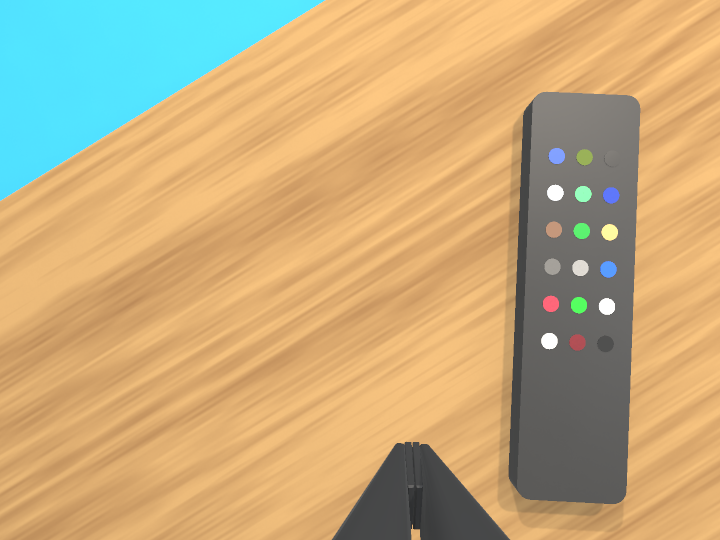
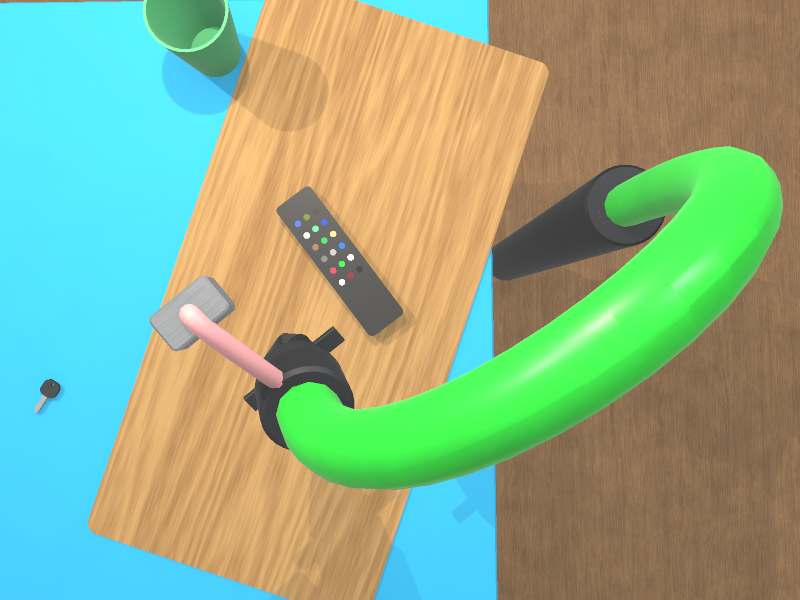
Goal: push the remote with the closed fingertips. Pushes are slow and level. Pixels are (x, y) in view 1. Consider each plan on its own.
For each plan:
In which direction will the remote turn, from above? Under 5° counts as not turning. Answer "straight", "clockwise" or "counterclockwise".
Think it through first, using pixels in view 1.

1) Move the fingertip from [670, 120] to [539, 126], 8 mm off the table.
Center of mass: [572, 295]
Looking along the push, its line passes 76 mm right of the center of mass.
Pushing on the right turns it counterclockwise.
Answer: counterclockwise

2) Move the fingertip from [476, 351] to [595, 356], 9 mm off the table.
Center of mass: [572, 295]
Looking along the push, its line passes 27 mm right of the center of mass.
Pushing on the right turns it counterclockwise.
Answer: counterclockwise

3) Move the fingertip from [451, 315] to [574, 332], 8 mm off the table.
Center of mass: [572, 295]
Looking along the push, its line passes 16 mm right of the center of mass.
Pushing on the right turns it counterclockwise.
Answer: counterclockwise

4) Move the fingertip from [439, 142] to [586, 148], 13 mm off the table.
Center of mass: [572, 295]
Looking along the push, its line passes 65 mm left of the center of mass.
Pushing on the left turns it clockwise.
Answer: clockwise

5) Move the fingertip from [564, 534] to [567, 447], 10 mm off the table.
Center of mass: [572, 295]
The line of the push goes through the center of mass.
That leaves almost no lever to turn it.
Answer: straight

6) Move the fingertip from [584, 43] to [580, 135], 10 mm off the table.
Center of mass: [572, 295]
The line of the push goes through the center of mass.
That leaves almost no lever to turn it.
Answer: straight
